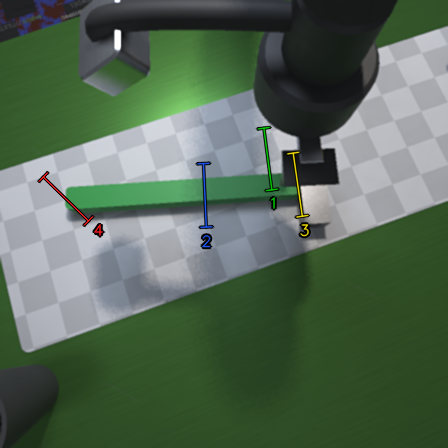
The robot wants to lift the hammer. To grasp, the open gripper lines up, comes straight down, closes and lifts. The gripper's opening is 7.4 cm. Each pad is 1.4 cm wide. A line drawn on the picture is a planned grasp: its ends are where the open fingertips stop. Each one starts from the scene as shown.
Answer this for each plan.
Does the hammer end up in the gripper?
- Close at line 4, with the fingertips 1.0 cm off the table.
No
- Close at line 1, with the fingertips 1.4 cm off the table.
No
